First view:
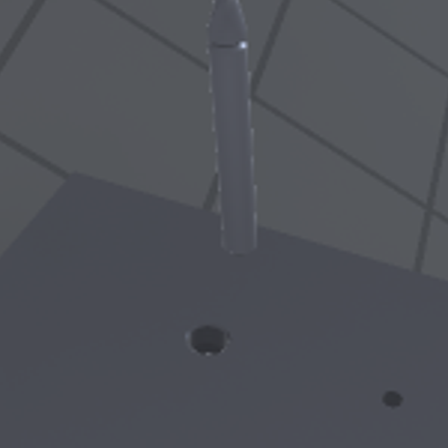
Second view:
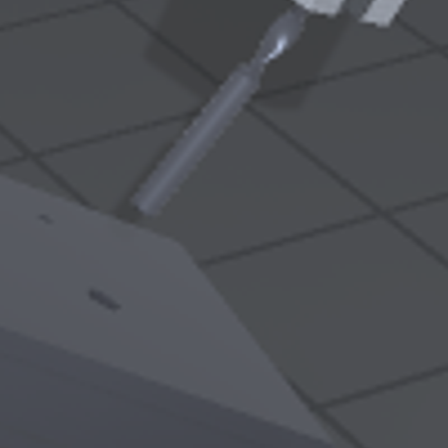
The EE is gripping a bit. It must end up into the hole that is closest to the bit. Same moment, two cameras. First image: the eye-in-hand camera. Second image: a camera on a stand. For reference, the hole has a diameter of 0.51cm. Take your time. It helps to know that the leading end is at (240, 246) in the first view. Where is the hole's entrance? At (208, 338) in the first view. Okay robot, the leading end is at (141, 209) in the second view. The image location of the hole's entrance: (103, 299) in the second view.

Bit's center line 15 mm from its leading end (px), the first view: (233, 136)
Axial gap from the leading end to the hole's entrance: 15.9 mm
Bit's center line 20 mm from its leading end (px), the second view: (224, 106)
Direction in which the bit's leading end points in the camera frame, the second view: [-0.58, 0.79, 0.20]
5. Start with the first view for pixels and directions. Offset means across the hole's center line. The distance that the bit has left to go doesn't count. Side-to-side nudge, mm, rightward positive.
-3.4 mm
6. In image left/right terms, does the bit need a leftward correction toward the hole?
Yes
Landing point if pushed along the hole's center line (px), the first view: (234, 340)
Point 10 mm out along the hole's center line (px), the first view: (210, 281)
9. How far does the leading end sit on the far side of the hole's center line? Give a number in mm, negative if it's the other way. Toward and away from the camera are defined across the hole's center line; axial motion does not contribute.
-0.1
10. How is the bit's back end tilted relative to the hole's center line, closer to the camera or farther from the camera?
Farther
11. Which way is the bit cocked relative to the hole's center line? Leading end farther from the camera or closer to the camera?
Closer
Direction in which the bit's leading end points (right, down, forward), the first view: [0.10, 0.78, 0.62]
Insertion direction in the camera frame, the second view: [-0.47, 0.85, 0.22]
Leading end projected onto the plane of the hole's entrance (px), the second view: (89, 297)
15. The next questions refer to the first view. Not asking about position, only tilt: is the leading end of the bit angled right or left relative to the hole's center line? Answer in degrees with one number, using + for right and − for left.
6
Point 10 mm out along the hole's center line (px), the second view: (136, 244)
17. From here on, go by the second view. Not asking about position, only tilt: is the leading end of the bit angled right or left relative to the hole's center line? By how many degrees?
7 deg left
